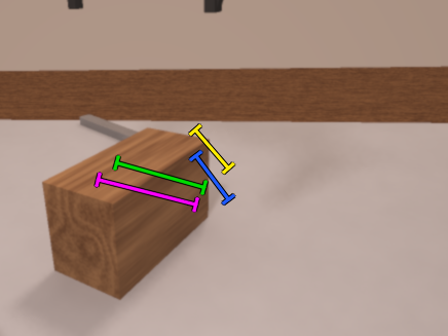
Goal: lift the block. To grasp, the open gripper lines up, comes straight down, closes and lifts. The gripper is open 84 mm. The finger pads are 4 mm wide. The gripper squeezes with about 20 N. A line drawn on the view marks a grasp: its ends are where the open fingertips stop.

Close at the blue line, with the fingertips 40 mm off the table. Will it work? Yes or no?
No
